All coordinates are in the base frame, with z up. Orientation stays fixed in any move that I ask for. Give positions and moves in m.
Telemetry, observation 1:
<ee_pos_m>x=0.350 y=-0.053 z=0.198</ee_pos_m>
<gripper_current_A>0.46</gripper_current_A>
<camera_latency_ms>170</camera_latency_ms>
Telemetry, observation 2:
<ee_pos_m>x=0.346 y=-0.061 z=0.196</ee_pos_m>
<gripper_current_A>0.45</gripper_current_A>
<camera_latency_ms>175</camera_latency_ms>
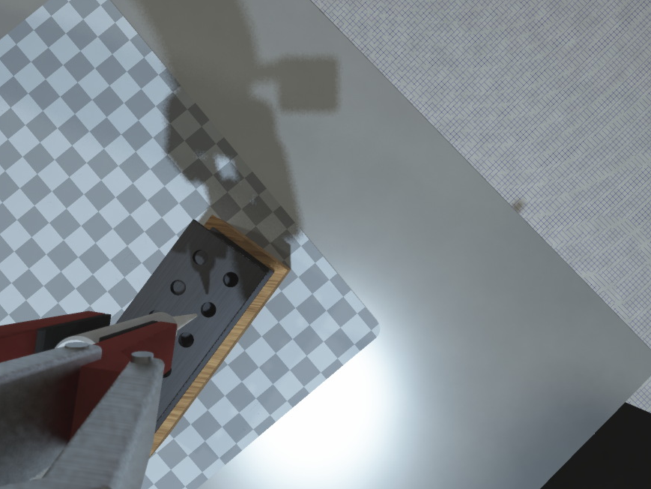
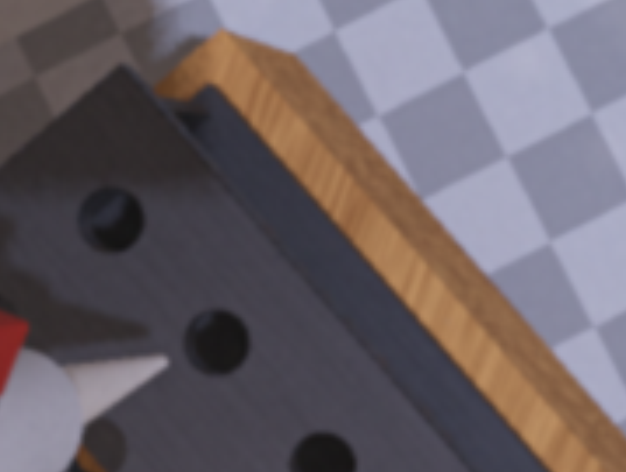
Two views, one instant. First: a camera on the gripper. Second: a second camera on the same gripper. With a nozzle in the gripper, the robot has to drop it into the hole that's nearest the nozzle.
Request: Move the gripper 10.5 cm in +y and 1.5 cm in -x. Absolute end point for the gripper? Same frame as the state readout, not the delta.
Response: x=0.331 y=0.044 z=0.196

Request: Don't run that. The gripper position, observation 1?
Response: x=0.350 y=-0.053 z=0.198

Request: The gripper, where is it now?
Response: x=0.346 y=-0.061 z=0.196
